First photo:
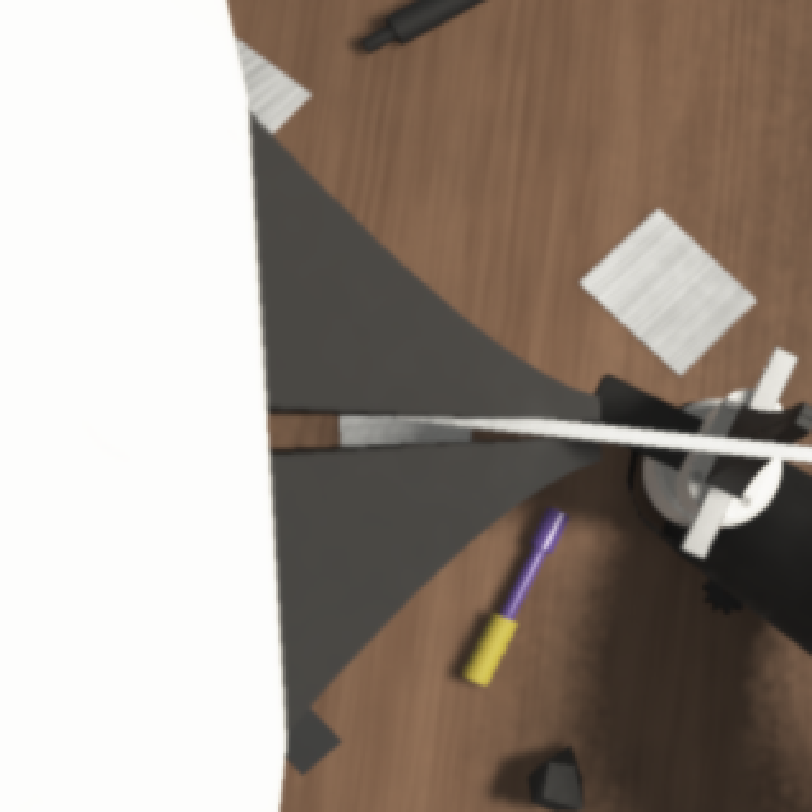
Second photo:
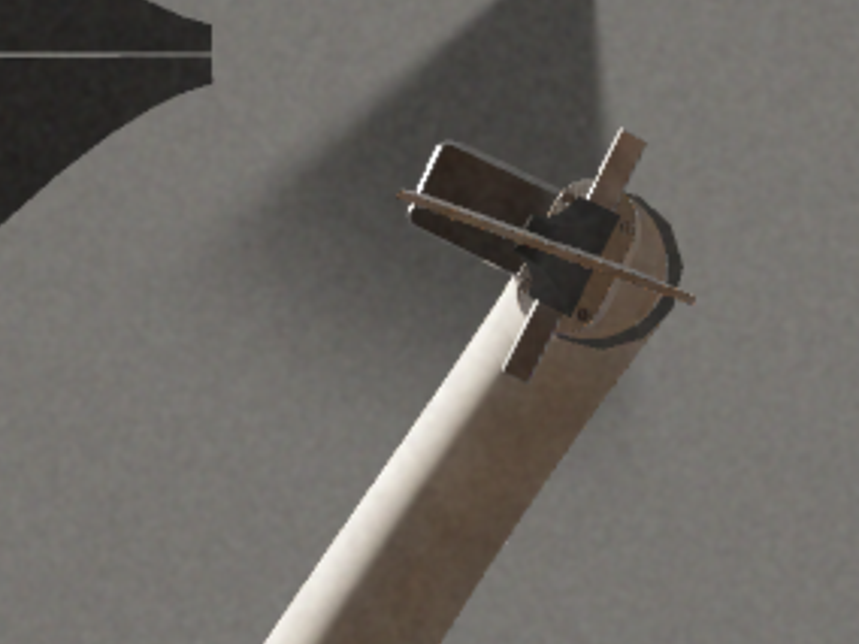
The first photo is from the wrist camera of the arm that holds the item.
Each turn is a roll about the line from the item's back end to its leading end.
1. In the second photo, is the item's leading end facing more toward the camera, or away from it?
Toward

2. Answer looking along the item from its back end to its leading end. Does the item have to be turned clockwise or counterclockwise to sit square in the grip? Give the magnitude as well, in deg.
Counterclockwise, 7°

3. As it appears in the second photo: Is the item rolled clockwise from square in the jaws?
No

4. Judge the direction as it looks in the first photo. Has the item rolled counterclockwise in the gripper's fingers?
No
